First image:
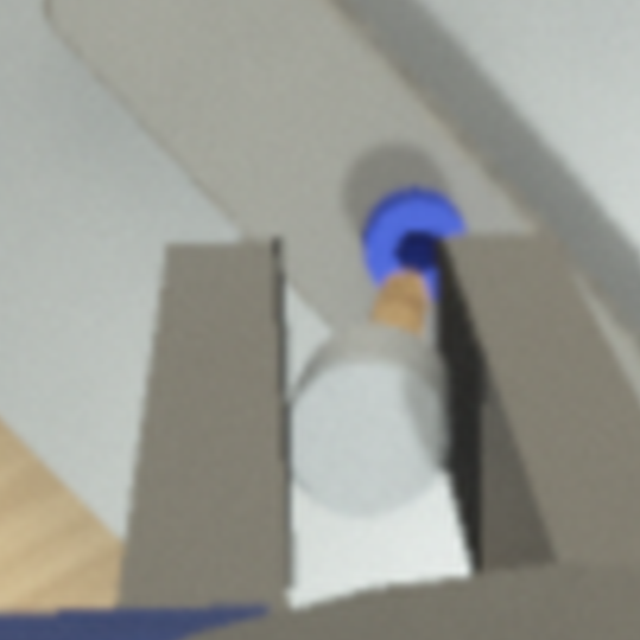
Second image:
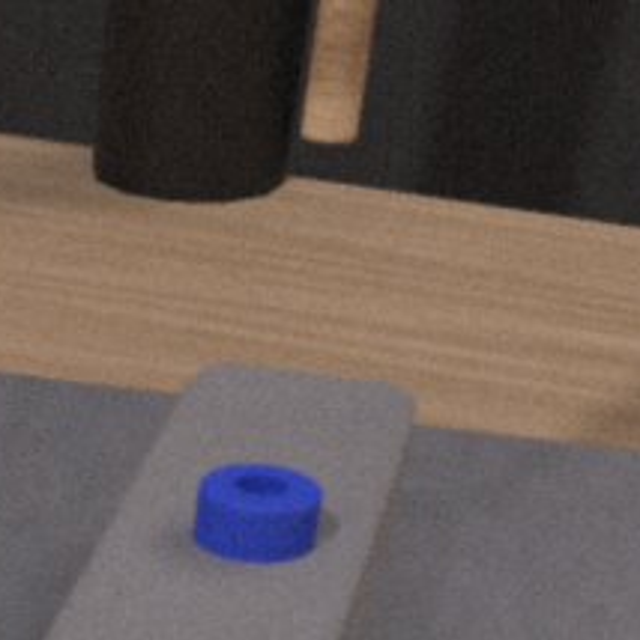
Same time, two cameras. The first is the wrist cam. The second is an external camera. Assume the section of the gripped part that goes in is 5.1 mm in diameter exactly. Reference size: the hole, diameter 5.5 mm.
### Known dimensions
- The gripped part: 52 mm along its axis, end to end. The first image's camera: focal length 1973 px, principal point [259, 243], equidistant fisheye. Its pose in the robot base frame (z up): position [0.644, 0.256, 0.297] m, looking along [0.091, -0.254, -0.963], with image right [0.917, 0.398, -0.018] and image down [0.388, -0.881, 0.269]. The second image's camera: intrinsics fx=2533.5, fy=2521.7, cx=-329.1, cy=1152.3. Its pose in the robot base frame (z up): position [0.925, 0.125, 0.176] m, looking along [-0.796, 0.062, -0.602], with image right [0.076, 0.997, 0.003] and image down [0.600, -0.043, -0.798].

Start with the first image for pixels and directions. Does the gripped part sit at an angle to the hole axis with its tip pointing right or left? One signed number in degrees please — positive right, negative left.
5.2
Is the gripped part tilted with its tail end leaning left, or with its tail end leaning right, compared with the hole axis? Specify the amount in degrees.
left, 5.2°
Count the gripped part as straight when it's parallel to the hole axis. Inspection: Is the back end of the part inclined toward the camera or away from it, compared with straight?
The back end is inclined 6.2° toward the camera.
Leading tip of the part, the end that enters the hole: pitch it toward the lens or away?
Toward the lens
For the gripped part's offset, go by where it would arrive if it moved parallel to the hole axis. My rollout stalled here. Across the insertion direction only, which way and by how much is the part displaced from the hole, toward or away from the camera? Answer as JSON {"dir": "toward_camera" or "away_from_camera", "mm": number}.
{"dir": "toward_camera", "mm": 5.4}
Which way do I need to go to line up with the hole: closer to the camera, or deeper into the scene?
Deeper into the scene.
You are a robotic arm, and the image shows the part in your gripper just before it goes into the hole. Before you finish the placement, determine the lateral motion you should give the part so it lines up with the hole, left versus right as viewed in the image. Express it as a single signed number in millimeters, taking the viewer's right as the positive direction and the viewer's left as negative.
+2.3 mm
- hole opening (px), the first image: [417, 251]
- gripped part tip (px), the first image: [404, 295]
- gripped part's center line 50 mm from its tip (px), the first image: [366, 433]
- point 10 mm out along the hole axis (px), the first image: [422, 276]
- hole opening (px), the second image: [261, 485]
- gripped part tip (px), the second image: [328, 139]
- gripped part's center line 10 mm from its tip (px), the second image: [344, 26]
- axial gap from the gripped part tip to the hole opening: 32.7 mm
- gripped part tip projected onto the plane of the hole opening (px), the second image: [277, 466]
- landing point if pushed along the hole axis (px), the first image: [389, 211]
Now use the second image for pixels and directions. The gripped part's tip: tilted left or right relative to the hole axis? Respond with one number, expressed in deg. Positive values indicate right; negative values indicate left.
0.5
